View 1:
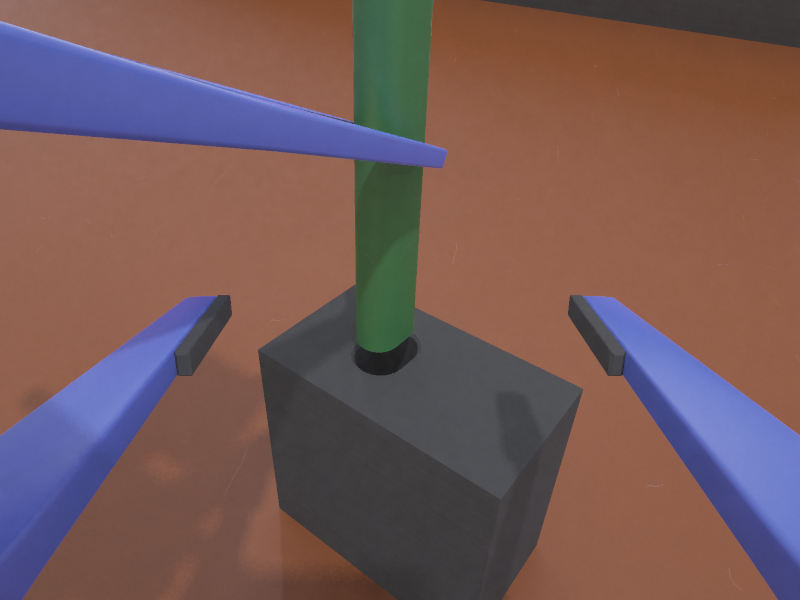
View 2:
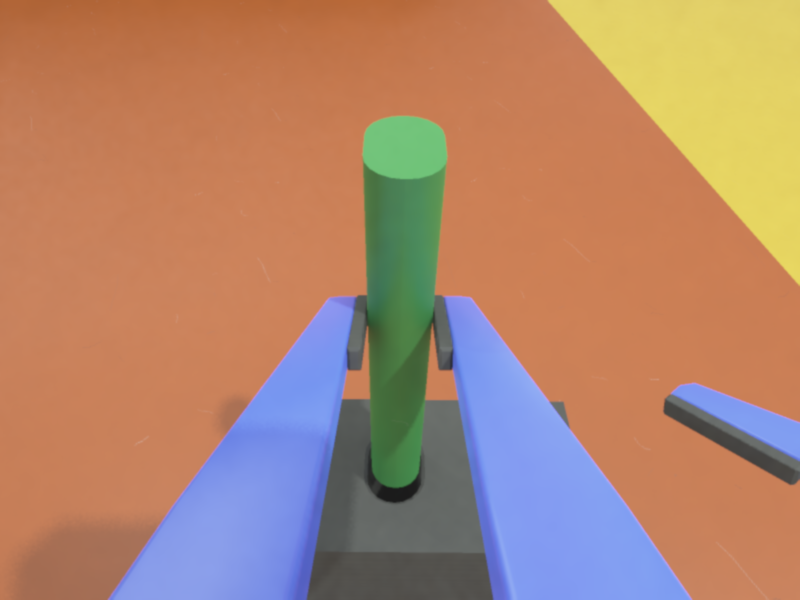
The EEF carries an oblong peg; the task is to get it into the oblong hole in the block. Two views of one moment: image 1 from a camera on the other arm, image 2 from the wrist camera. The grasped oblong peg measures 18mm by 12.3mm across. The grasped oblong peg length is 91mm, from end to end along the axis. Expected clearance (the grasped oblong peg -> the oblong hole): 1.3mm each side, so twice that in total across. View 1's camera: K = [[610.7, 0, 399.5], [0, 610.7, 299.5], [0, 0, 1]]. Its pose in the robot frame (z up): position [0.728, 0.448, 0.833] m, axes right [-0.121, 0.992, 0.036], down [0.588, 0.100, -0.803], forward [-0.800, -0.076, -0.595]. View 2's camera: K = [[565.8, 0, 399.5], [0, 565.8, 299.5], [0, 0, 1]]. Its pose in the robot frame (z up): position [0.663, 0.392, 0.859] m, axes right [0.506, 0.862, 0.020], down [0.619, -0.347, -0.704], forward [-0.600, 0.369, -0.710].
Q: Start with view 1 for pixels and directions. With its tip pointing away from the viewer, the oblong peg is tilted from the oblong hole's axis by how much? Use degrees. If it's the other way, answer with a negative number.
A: 0

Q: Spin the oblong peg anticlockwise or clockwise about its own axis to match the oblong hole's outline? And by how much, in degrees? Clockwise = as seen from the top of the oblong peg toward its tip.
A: 0°

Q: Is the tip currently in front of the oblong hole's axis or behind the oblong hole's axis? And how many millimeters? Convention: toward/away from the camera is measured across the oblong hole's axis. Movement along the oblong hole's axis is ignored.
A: In front, 1.0 mm

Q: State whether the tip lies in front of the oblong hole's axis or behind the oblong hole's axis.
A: In front

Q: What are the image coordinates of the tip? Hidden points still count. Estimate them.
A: (385, 332)

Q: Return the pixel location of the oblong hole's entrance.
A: (386, 350)

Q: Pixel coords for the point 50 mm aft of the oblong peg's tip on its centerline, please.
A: (389, 164)

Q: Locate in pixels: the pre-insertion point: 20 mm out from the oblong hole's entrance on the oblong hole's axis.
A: (388, 293)

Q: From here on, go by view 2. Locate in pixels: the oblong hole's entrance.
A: (394, 465)

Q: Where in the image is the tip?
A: (395, 455)

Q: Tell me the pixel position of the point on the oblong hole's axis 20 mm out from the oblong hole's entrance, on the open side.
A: (395, 425)

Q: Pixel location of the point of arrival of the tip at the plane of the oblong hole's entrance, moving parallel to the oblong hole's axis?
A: (395, 469)

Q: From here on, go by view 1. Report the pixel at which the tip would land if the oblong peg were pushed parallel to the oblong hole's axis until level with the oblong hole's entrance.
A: (384, 352)
